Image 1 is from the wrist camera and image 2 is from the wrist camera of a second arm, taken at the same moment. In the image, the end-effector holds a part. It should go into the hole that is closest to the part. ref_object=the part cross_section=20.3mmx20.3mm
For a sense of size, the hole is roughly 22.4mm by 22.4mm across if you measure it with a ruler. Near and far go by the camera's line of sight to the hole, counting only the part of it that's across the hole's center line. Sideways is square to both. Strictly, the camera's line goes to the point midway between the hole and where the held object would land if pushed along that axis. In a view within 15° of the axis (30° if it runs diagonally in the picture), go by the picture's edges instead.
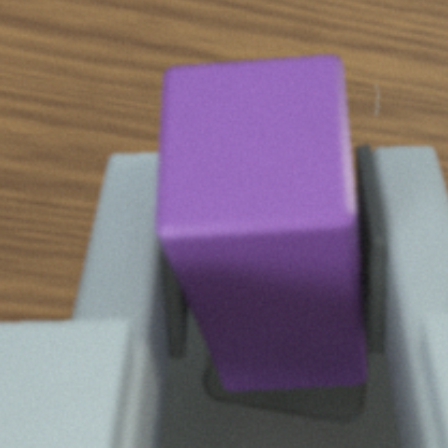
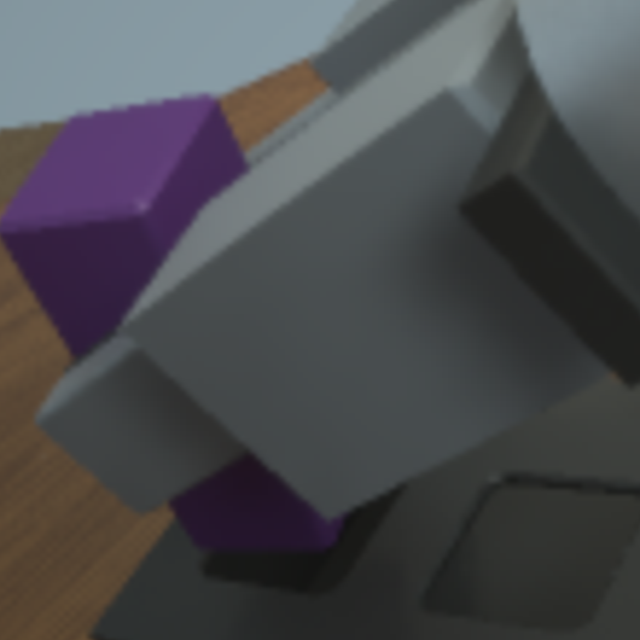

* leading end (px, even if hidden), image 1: (292, 315)
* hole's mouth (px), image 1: (291, 329)
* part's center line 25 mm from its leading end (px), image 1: (276, 245)
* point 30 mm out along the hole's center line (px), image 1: (292, 237)
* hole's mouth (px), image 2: (304, 519)
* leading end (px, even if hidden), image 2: (289, 490)
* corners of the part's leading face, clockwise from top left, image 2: (251, 438), (375, 433), (331, 548), (201, 548)
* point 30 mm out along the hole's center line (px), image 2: (205, 336)
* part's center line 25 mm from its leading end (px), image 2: (206, 347)
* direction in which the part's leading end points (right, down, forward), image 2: [0.21, 0.67, 0.71]
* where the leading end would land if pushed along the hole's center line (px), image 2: (304, 518)
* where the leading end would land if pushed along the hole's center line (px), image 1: (292, 329)
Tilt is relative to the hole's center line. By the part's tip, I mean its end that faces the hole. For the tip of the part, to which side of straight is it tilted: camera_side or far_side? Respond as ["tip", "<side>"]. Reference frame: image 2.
["tip", "far_side"]
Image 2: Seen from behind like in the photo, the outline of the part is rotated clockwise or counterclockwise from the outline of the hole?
counterclockwise
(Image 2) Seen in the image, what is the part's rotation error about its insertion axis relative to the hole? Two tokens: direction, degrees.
anticlockwise 10
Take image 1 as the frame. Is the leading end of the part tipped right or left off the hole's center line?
right
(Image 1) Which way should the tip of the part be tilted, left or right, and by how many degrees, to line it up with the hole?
Left, 5 degrees
